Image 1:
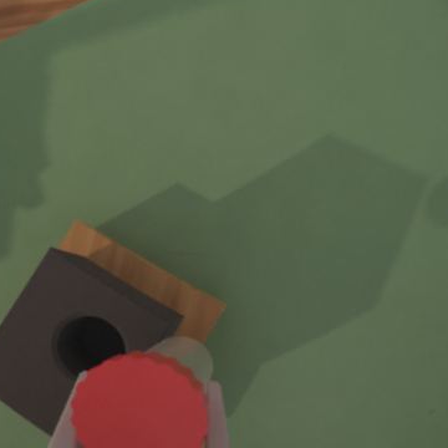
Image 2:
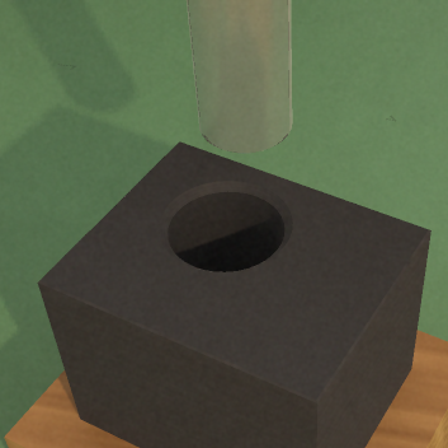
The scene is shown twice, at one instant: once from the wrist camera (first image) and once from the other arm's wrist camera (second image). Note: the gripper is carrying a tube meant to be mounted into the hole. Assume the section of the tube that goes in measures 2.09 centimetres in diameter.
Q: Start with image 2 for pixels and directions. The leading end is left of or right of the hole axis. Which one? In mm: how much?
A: 5.7 mm right

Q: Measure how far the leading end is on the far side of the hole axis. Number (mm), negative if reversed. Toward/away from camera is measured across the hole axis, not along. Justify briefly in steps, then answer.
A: Image 2: leading end at (246, 127), hole at (225, 224)
Image 1: leading end at (180, 365), hole at (89, 349)
Let g be the gap along the axis, d the offset away from image 2's camera, and s the offset to the right in image 2
s ≈ 5.7 mm
In image 2 it looks 21.2 mm out along the axis: 0.74 g + 0.67 d - 0.01 s = 21.2
In image 1 it looks -24.9 mm out along the axis: 0.29 g - 0.89 d + 0.34 s = -24.9
Solving: g = 1.1 mm, d = 30.5 mm
Answer: 30.5

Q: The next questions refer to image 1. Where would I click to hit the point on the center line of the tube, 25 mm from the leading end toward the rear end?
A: (171, 376)

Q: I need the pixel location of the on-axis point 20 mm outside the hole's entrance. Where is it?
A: (72, 355)

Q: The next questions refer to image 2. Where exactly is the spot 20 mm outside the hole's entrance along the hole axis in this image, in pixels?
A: (219, 144)

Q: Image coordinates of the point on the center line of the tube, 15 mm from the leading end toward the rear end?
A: (242, 68)

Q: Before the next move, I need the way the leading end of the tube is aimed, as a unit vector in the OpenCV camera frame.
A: [0.00, 0.65, 0.76]

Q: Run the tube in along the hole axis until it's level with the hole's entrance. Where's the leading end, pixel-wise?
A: (246, 131)

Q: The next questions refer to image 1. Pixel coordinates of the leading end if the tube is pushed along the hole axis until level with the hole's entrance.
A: (181, 364)
